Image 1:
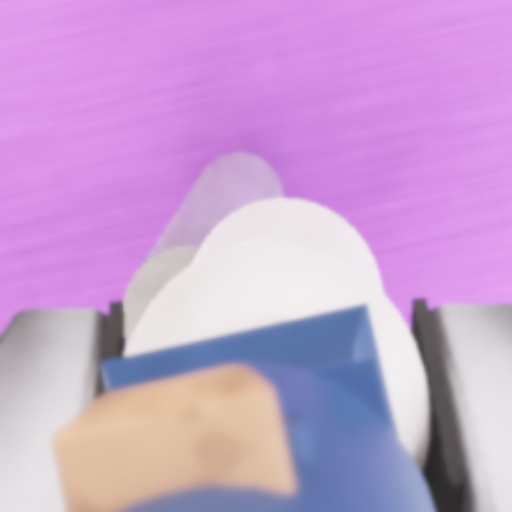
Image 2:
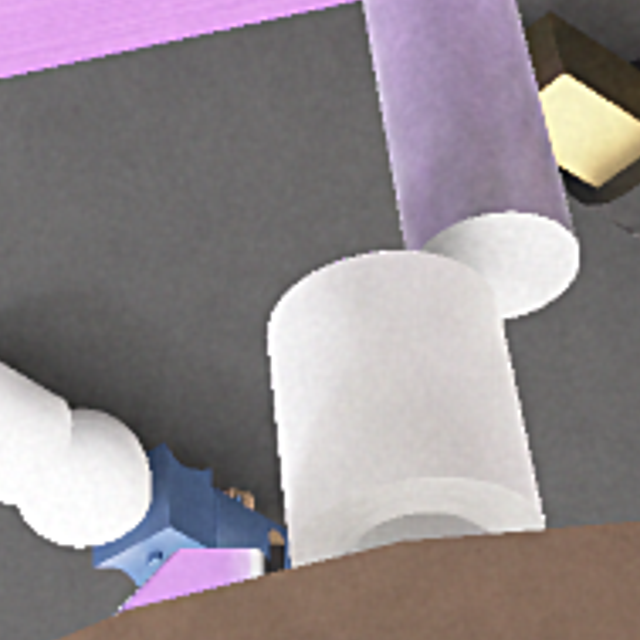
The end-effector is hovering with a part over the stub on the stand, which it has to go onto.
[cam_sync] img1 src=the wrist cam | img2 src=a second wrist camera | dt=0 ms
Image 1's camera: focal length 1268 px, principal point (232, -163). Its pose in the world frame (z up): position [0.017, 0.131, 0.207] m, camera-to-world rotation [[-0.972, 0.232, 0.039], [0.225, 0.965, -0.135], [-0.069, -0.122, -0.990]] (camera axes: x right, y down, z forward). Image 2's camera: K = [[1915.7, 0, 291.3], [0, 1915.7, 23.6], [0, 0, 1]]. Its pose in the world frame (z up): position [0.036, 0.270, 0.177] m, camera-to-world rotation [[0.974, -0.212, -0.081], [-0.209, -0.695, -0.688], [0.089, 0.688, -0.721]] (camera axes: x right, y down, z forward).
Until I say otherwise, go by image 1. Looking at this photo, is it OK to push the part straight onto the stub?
Not yet. Shift the part 8.6 mm left and 2.5 mm toward the bottom of the picture. Then push it straight on.
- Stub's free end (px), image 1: (190, 318)
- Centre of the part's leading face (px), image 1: (284, 297)
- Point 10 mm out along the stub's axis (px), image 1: (178, 348)
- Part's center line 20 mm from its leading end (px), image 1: (276, 362)
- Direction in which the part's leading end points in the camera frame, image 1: [0.07, 0.12, 0.99]
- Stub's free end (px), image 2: (495, 268)
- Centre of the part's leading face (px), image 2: (383, 322)
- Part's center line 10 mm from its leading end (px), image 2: (401, 436)
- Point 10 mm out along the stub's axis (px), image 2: (518, 379)
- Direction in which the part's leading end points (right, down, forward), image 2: [-0.09, -0.69, 0.72]
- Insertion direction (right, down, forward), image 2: [-0.09, -0.69, 0.72]
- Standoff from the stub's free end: 2.4 mm
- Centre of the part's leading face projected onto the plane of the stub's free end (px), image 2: (379, 296)
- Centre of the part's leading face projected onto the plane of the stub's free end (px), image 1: (285, 290)

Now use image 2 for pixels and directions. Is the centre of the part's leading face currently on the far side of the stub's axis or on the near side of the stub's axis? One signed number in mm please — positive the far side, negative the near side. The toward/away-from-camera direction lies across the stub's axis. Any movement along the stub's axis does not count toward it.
0.9

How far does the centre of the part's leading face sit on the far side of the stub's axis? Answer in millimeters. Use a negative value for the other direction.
0.9
